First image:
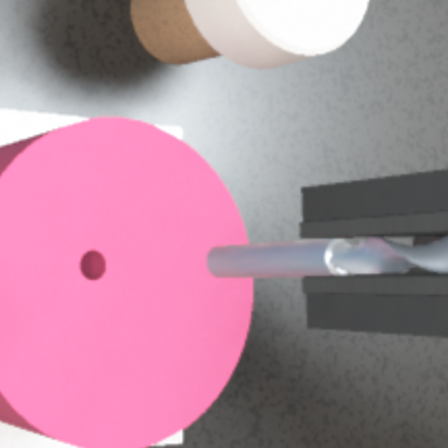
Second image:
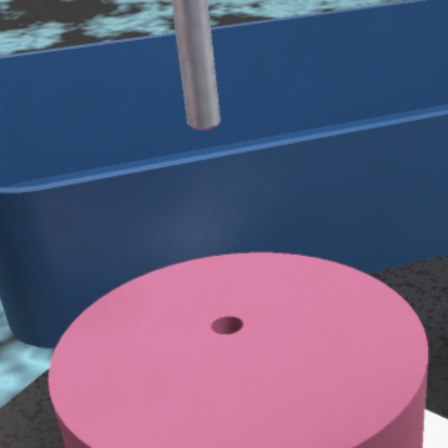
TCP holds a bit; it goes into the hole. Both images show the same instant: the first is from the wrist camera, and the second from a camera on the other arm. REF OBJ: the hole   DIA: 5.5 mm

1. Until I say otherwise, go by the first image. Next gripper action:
It's lined up and straight, so guide it straight in.
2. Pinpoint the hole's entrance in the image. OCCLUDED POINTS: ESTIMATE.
x=93, y=265
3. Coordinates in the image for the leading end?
x=217, y=261
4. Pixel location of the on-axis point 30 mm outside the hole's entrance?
x=193, y=262
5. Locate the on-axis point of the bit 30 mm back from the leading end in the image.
x=378, y=255
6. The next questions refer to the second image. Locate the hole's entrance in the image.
x=227, y=325
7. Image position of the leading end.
x=204, y=124
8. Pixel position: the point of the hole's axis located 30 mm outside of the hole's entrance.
x=206, y=158
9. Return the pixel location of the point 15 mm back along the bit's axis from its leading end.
x=191, y=15
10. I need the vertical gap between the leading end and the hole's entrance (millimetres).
35.1 mm
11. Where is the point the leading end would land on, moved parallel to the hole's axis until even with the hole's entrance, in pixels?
x=228, y=325
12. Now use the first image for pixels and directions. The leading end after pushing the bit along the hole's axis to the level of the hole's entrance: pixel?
x=94, y=265
